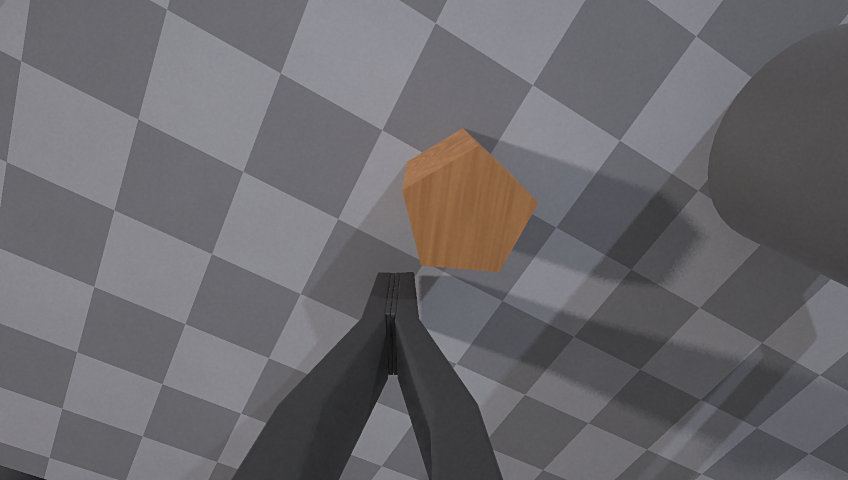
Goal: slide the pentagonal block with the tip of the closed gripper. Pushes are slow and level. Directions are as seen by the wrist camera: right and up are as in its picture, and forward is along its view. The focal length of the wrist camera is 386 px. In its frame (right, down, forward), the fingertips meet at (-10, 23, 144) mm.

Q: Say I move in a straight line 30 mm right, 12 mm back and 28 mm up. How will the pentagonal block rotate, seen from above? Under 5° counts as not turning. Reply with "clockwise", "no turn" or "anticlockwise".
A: anticlockwise

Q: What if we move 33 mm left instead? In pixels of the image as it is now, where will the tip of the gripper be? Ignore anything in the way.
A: (308, 300)
